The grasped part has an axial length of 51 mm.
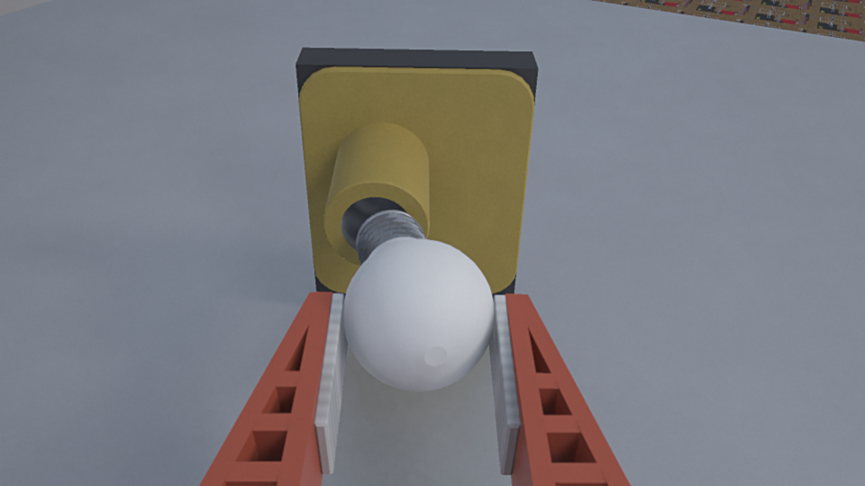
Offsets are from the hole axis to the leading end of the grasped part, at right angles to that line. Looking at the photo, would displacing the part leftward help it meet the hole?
Yes
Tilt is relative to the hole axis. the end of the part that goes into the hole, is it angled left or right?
left
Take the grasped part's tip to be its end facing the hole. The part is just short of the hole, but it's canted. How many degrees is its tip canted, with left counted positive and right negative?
+11°
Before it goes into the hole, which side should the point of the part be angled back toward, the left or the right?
It should be angled back toward the right.
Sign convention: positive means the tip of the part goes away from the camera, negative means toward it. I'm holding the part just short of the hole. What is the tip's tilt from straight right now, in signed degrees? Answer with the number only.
10
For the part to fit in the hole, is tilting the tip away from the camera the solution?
No
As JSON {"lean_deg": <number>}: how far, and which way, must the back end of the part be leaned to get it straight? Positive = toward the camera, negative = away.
{"lean_deg": -10}
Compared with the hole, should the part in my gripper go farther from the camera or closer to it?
It should go closer to the camera.
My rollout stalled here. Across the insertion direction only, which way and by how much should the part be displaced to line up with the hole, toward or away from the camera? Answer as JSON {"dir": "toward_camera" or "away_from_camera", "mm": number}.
{"dir": "toward_camera", "mm": 1}
